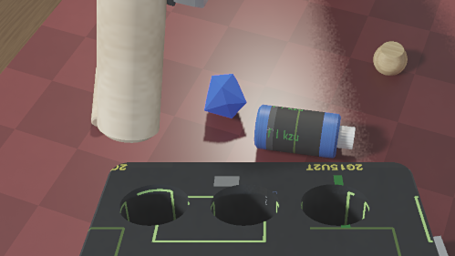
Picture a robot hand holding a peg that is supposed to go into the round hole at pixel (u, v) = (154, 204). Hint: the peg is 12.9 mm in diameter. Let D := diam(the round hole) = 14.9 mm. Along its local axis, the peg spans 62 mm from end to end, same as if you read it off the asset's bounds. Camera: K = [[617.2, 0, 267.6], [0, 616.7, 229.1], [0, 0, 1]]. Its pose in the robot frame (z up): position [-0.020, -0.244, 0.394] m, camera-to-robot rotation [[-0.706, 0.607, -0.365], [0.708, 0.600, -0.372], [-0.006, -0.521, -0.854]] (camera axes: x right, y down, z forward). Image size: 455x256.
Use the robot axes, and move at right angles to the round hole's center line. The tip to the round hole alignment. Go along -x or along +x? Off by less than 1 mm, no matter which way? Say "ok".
+x
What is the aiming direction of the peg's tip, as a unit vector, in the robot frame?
[0.39, 0.16, -0.91]
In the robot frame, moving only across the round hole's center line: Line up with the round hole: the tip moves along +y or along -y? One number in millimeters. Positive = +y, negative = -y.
10.6
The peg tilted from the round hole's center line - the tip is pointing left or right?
left
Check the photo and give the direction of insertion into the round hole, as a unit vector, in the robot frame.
[0.24, 0.23, -0.94]
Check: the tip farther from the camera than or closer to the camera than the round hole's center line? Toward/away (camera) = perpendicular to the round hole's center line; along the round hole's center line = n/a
farther
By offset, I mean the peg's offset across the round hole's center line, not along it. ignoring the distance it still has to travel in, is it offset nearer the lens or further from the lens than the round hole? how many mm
further from the lens, 11.1 mm
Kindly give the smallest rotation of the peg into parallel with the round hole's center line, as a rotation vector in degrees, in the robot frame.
[3, 8, 3]
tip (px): (128, 130)
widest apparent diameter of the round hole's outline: 70 px
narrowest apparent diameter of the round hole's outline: 40 px
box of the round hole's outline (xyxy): [119, 184, 189, 225]
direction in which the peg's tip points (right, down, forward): [-0.15, 0.80, 0.57]
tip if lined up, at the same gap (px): (147, 156)
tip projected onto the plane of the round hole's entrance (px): (136, 177)
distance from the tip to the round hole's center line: 11.5 mm
